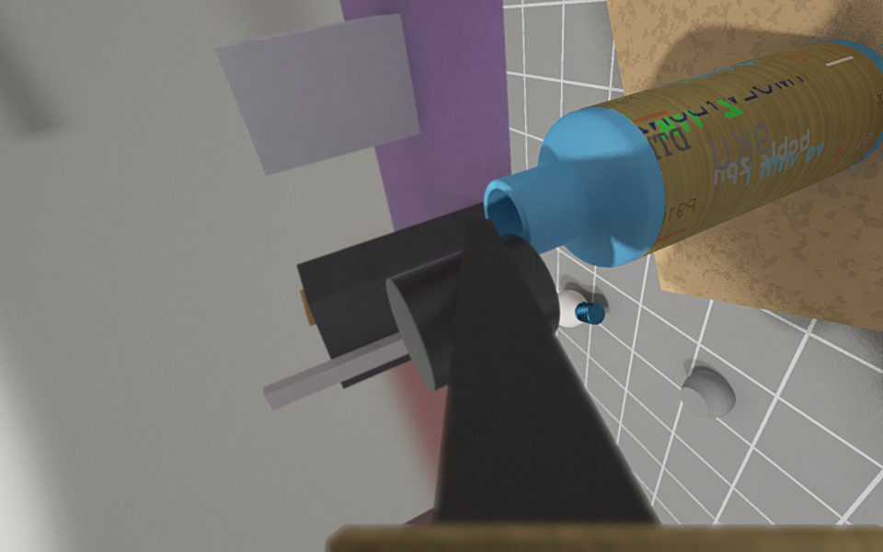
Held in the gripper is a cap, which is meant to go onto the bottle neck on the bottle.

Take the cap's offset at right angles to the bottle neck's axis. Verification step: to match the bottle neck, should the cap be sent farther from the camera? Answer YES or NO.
YES
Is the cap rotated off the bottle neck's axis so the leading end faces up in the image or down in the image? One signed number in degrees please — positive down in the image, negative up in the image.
-1
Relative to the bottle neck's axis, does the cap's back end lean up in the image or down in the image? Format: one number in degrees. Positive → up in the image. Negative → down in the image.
-1
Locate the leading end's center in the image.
(526, 285)
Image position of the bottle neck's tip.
(504, 222)
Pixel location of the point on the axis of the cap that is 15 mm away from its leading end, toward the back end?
(458, 314)
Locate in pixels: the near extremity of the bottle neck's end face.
(522, 211)
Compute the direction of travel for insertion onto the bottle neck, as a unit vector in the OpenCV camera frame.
[0.90, -0.34, 0.26]
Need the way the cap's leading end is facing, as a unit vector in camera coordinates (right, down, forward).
[0.90, -0.35, 0.27]
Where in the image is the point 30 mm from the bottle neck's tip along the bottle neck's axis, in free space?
(363, 272)
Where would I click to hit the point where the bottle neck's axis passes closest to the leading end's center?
(497, 225)
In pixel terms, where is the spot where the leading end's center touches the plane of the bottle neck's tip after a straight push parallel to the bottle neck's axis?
(533, 282)
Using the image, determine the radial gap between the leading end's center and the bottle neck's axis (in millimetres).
13.4
